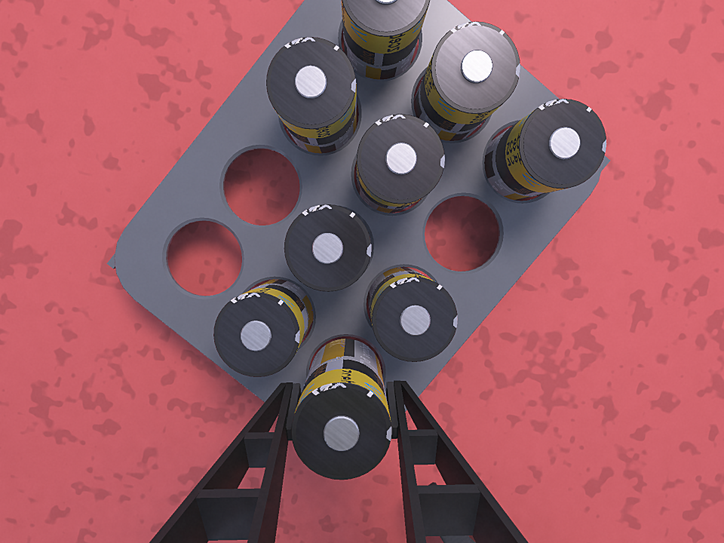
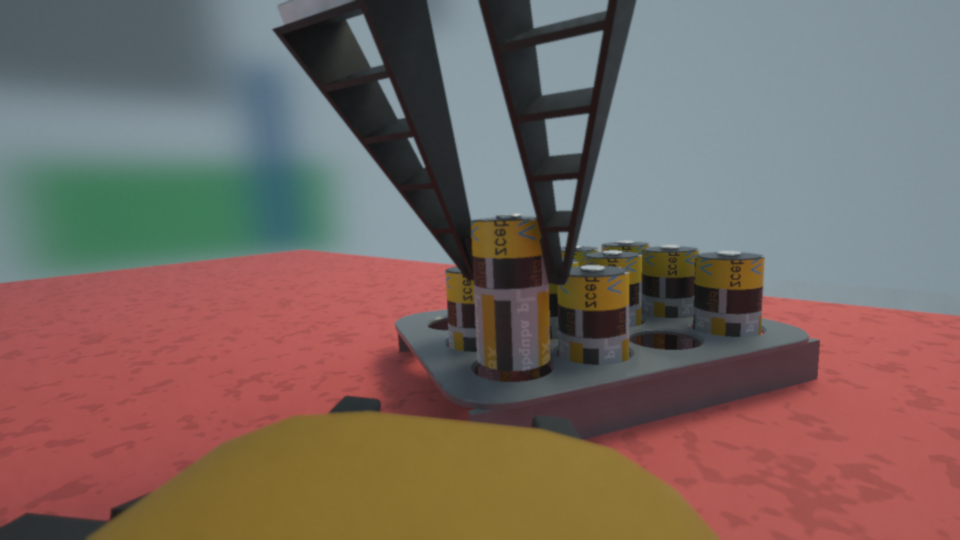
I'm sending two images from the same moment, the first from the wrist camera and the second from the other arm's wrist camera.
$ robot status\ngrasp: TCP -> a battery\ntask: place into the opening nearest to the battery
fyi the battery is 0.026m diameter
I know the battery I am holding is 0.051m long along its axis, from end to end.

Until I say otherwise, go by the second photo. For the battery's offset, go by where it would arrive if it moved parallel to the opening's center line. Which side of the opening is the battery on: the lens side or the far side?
the far side
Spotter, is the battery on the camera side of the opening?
No
